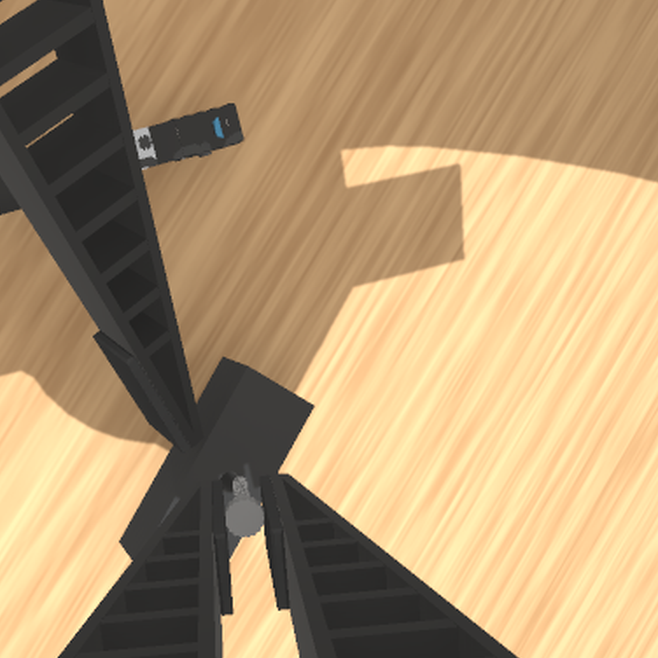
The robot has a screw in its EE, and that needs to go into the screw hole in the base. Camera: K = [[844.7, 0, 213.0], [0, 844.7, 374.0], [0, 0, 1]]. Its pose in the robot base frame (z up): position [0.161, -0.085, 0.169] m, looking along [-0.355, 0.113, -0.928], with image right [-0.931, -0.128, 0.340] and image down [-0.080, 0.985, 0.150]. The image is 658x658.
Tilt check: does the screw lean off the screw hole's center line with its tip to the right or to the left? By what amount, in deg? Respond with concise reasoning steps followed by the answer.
Tip at (240, 483)
10 mm back along its center line: (242, 500)
If it were straight, that would be at (259, 497)
The difference has a component of 16.3 px to the left
At about 4.95 px/mm, that's 16.3 / 4.95 = 3.3 mm
Its rear end leans asin(3.3 / 10) = 19° that way, so its tip points to the right
So: right, 19°
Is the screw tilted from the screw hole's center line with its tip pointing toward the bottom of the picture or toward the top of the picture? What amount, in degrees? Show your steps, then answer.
Tip at (240, 483)
10 mm back along its center line: (242, 500)
If it were straight, that would be at (259, 497)
The difference has a component of 2.0 px toward the bottom of the picture
At about 5.12 px/mm, that's 2.0 / 5.12 = 0.4 mm
Its rear end leans asin(0.4 / 10) = 2° that way, so its tip points toward the top of the picture
So: up, 2°
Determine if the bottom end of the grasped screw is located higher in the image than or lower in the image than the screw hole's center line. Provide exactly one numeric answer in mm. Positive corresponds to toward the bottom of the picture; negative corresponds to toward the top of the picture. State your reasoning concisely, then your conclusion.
Tip at (240, 483), screw hole at (229, 482)
Gap along the axis ≈ 2.9 mm
Pushed straight in, it lands at (234, 479)
Its miss has a component of 2.4 px toward the top of the picture
Scale that way ≈ 4.78 px/mm
Offset = 2.4 / 4.78 = 0.5 mm
So: -0.5
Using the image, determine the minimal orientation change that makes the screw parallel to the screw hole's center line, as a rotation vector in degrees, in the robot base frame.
[5, -19, 0]
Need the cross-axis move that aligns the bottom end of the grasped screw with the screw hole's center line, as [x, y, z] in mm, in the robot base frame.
[1.0, 0.6, 0.0]
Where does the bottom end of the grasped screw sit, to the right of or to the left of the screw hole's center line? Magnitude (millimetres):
right, 1.1 mm
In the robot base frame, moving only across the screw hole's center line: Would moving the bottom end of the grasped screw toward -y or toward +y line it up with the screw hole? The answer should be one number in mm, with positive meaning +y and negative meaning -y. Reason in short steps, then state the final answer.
Move to the right ≈ -1.1 mm, along [-0.99, -0.14, 0.00]
Move toward the bottom of the picture ≈ 0.5 mm, along [-0.14, 0.99, 0.00]
y: -1.1 × -0.14 + 0.5 × 0.99 = 0.6 mm
So: 0.6
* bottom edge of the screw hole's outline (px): (229, 493)
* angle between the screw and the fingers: 0°
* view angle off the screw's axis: 19°
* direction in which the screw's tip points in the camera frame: [-0.01, -0.20, 0.98]
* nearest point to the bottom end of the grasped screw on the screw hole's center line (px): (235, 486)
